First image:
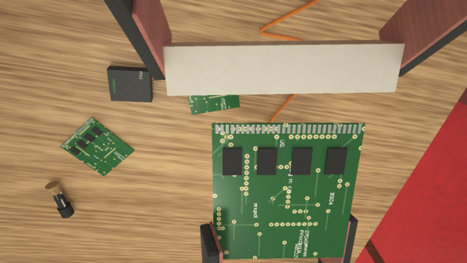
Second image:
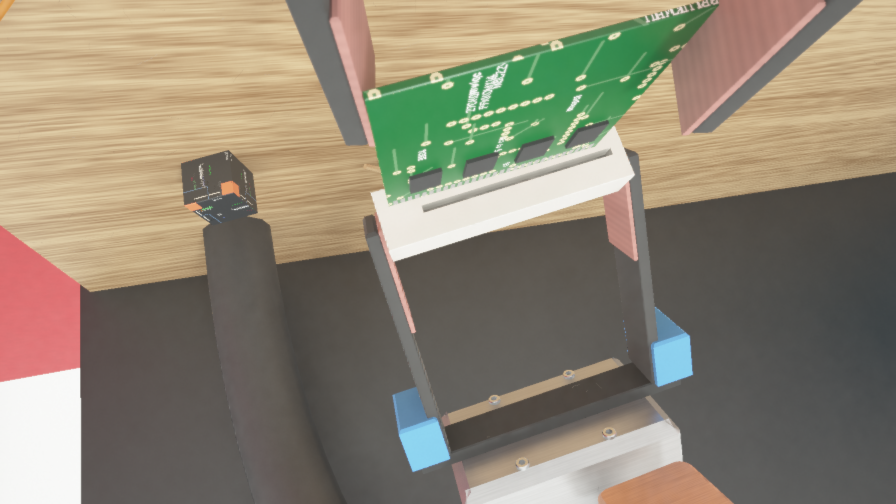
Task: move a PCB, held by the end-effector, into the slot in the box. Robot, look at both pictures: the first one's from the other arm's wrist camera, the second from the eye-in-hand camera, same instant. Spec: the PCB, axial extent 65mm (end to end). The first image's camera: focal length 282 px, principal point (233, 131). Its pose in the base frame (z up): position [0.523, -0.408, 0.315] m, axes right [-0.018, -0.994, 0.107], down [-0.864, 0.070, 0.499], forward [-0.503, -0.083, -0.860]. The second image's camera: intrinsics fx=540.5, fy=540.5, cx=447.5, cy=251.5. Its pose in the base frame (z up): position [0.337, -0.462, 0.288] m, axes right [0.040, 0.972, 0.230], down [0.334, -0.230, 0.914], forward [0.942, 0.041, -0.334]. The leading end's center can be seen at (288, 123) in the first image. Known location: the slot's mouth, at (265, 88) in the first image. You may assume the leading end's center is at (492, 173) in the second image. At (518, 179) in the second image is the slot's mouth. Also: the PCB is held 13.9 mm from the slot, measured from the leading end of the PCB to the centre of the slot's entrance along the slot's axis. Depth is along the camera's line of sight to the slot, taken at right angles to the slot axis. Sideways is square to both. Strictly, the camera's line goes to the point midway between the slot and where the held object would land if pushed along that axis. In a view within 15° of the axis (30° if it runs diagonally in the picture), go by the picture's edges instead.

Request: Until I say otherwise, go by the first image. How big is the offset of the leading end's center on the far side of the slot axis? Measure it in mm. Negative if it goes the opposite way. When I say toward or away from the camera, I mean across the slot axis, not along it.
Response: 1.6

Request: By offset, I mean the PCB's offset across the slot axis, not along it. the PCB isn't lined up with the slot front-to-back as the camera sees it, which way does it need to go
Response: forward, toward the camera

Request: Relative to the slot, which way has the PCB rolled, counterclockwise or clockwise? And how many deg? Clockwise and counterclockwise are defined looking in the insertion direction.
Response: Clockwise, 1°

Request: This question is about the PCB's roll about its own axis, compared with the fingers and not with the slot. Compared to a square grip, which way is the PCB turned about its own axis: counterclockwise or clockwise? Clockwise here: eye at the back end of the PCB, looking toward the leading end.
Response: Counterclockwise

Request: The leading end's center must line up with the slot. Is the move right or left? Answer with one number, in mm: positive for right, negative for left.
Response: -9.6

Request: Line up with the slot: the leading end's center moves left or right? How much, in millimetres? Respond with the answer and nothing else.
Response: Left, 9.6 mm

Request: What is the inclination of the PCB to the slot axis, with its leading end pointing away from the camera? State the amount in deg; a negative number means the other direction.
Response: 3

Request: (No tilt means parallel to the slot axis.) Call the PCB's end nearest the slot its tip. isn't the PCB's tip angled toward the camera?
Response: no

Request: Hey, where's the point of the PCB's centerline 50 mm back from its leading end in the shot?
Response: (280, 229)

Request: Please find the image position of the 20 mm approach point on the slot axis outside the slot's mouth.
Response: (263, 137)

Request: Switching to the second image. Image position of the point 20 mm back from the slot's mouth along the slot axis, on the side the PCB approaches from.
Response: (529, 154)

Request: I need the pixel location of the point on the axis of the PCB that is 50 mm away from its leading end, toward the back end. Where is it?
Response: (529, 90)

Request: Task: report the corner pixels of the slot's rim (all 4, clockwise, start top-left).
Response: (422, 205), (609, 147), (612, 154), (424, 212)

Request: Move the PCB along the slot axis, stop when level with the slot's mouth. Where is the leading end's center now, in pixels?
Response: (488, 189)

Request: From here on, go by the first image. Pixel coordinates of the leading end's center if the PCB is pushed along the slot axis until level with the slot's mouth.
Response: (291, 87)
